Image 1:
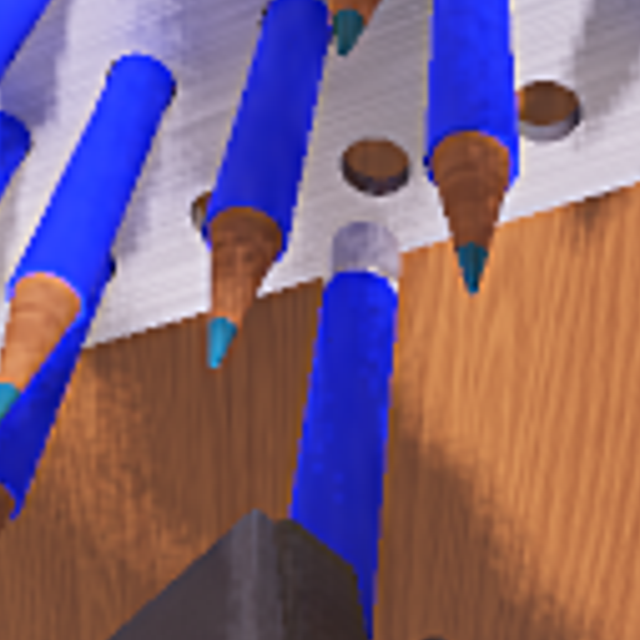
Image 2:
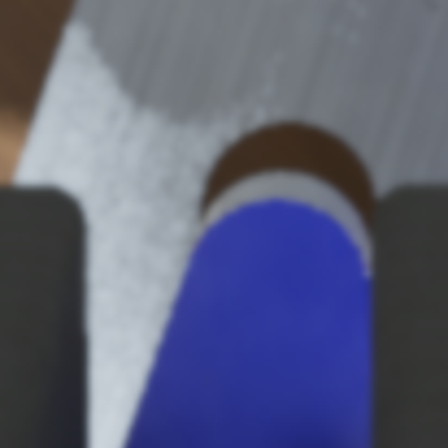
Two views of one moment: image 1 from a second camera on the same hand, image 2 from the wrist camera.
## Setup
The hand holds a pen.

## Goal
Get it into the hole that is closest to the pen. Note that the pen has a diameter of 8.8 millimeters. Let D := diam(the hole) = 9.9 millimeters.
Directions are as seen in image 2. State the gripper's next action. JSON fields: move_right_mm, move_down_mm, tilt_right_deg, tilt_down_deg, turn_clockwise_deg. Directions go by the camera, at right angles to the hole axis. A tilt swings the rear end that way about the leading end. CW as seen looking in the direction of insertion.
{"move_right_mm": -0.1, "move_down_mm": 0.0, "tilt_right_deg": 0, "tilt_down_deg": 0, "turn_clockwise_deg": 0}
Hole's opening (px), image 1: (375, 167)
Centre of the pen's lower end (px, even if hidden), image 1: (366, 244)
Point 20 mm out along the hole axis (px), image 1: (365, 262)
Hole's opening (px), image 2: (288, 211)
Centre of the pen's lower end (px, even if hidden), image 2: (282, 259)
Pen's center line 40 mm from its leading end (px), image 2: (251, 432)
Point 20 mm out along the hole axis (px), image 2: (277, 271)
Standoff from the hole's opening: 16.6 mm
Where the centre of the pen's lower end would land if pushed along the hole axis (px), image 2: (290, 210)
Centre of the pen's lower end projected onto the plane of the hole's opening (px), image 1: (375, 166)
